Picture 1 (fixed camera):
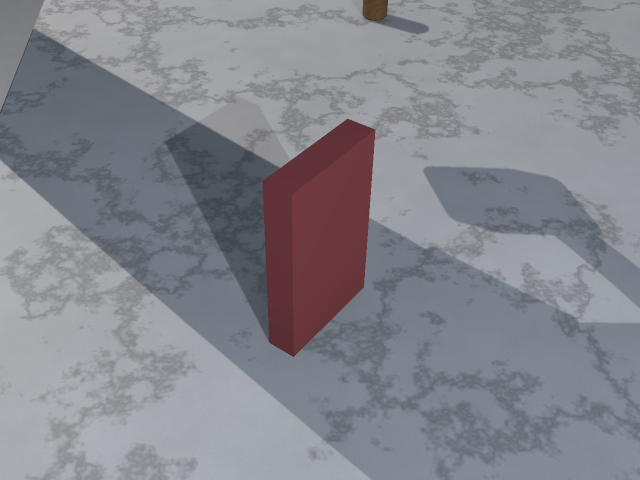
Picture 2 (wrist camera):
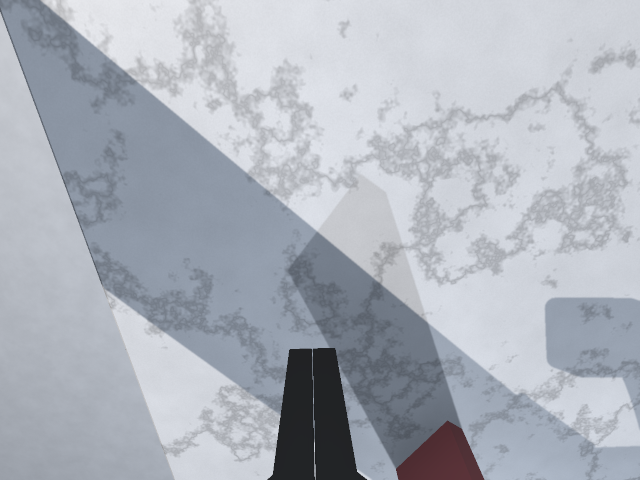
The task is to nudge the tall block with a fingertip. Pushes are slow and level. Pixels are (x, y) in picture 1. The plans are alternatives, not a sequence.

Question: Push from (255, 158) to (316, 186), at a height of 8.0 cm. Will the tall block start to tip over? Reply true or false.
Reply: true

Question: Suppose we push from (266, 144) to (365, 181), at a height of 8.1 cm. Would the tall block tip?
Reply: Yes.
